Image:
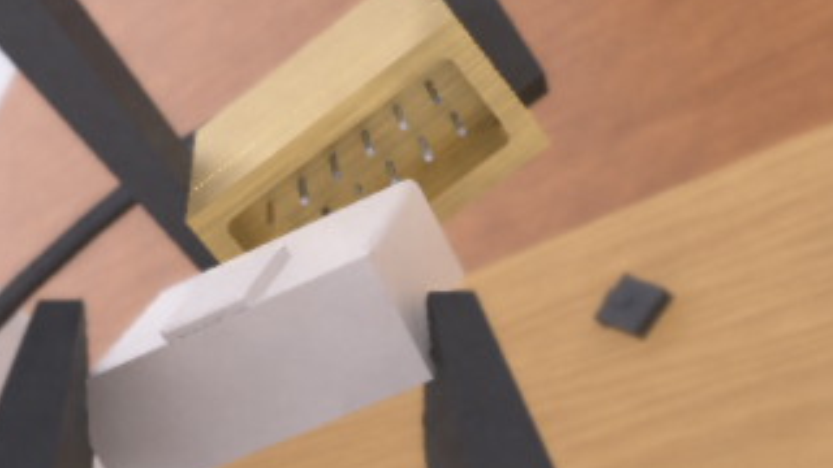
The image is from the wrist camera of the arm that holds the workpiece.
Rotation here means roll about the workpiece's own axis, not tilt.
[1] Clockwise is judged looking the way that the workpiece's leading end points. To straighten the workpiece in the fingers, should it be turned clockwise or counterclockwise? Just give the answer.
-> clockwise
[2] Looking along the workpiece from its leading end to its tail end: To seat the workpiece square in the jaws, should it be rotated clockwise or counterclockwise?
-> counterclockwise
